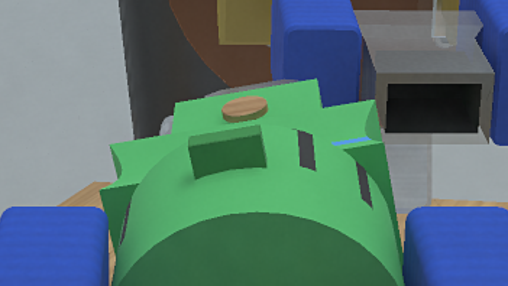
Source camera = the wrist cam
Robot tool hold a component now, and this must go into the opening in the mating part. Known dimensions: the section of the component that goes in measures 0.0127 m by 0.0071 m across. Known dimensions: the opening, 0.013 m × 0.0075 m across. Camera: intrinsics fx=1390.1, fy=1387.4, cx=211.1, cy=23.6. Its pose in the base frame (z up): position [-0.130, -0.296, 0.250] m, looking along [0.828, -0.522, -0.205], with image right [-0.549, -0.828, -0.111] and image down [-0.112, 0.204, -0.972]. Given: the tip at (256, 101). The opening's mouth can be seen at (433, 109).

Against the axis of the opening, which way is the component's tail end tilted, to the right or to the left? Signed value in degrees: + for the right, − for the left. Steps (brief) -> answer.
Tip at (256, 101)
30 mm back along its center line: (256, 201)
If it were straight, that would be at (267, 198)
The difference has a component of 11.6 px to the left
At about 8.48 px/mm, that's 11.6 / 8.48 = 1.4 mm
Its tail end leans asin(1.4 / 30) = 3° that way, so its tip points to the right
=> -3
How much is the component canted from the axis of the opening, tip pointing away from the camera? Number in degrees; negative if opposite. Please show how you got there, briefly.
If it were straight, the component would be seen about 22° from end-on
It's seen about 23° from end-on
Its tail end leans 23 - 22 = 1° further from the camera, so its tip points nearer to the camera
=> -1
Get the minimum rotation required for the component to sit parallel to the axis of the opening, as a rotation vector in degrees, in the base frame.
[0, 1, 3]
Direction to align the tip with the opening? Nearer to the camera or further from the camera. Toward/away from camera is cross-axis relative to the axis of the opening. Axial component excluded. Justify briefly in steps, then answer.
Tip at (256, 101), opening at (433, 109)
Gap along the axis ≈ 0.4 mm
Pushed straight in, it lands at (255, 100)
Its miss has a component of 54.6 px nearer to the camera
Scale that way ≈ 6.65 px/mm
Offset = 54.6 / 6.65 = 8.2 mm
=> Further
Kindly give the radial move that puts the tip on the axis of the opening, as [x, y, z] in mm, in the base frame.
[-13.0, -20.6, -4.1]
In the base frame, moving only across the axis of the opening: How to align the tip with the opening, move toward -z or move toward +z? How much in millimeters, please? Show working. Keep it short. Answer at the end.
Move to the right ≈ 23.3 mm, along [-0.56, -0.81, 0.17]
Move further from the camera ≈ 8.2 mm, along [0.01, -0.21, -0.98]
z: 23.3 × 0.17 + 8.2 × -0.98 = -4.1 mm
=> 4.1 mm -z
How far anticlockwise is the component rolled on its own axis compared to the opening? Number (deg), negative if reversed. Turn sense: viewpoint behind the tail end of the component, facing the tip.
12
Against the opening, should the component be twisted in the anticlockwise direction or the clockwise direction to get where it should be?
clockwise
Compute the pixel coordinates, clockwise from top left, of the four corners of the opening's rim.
(387, 83), (481, 84), (478, 133), (385, 133)
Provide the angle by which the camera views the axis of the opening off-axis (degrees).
25
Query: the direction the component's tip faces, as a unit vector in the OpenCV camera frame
[0.03, -0.34, 0.94]
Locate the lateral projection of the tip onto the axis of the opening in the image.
(433, 110)
